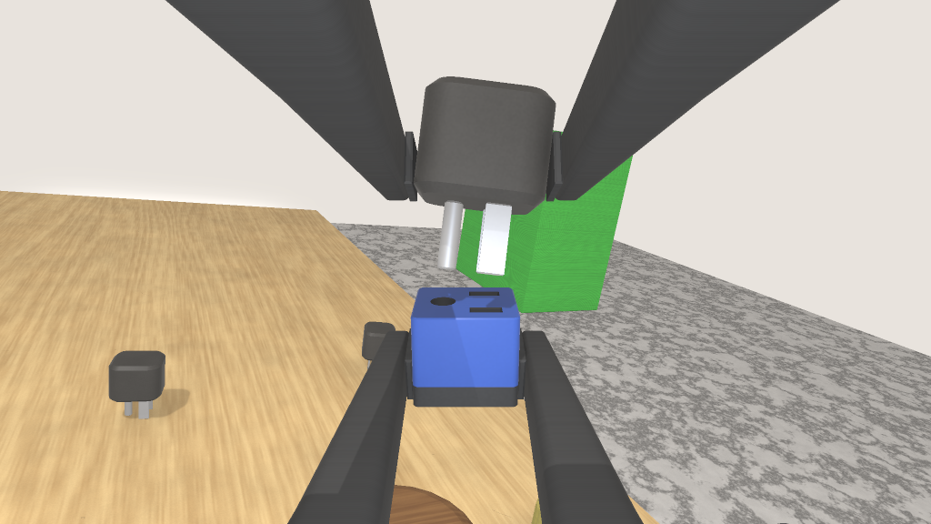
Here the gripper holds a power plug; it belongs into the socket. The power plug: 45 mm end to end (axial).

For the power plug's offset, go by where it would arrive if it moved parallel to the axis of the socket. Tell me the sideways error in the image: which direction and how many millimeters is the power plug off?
Right, 0.9 mm
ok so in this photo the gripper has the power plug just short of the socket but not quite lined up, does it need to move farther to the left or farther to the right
farther to the left
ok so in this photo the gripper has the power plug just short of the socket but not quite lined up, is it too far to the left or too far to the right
too far to the right
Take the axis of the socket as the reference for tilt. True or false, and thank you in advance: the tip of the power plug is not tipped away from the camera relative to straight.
True
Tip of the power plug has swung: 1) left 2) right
1
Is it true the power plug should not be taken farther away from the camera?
No
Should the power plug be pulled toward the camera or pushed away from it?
pushed
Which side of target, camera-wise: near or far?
Near.
